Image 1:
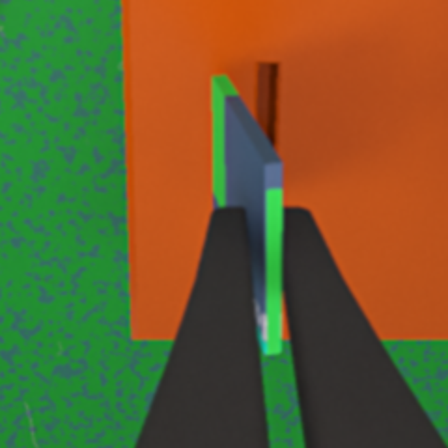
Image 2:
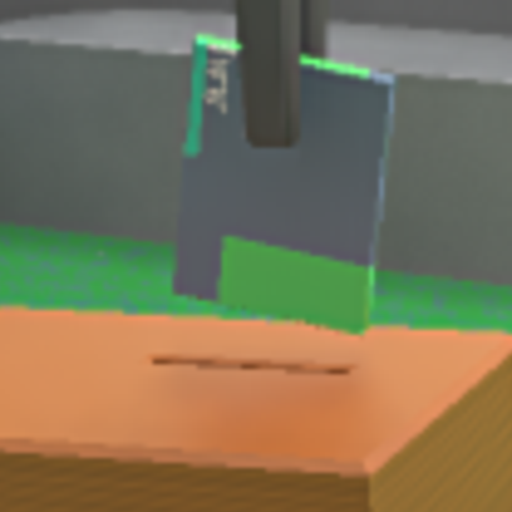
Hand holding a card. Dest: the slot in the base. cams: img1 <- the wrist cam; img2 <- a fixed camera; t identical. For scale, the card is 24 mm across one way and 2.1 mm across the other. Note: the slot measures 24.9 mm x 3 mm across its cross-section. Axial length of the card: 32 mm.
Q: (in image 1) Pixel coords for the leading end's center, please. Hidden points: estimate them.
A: [219, 151]

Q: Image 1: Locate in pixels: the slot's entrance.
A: [265, 136]

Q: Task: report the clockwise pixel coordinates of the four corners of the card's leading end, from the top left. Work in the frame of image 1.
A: [211, 75], [225, 74], [226, 225], [213, 226]

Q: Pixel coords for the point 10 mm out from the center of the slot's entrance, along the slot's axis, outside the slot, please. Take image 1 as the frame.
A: [271, 174]

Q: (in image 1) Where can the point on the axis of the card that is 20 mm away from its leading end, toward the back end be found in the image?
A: [250, 213]

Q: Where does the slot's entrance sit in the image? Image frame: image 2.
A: [247, 363]

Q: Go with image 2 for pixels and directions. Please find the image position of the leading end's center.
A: [269, 312]

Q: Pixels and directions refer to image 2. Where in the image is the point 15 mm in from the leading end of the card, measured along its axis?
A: [280, 195]

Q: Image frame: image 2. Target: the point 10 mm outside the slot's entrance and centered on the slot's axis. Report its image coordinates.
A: [245, 280]

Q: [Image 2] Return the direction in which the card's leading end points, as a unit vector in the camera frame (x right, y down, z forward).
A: [-0.06, 0.83, 0.55]

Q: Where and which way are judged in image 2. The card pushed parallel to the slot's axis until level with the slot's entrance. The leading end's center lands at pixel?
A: [270, 349]

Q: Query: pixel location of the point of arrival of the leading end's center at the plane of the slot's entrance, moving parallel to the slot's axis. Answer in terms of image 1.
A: [218, 135]

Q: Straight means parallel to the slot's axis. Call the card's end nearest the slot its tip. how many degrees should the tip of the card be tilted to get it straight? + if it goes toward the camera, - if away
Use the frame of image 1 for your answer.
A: +9°

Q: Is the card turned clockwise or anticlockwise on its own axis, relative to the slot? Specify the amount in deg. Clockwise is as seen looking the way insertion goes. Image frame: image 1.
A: 0°

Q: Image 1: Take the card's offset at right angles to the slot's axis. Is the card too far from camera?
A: No

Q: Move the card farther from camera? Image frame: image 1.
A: Yes

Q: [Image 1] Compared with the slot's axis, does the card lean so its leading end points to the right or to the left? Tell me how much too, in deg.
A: 10° left

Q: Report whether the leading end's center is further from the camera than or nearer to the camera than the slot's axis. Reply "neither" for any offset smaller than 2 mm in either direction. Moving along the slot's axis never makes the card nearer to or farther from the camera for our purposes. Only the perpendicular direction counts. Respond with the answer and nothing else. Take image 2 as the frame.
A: further

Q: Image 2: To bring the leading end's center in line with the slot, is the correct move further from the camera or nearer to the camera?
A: nearer
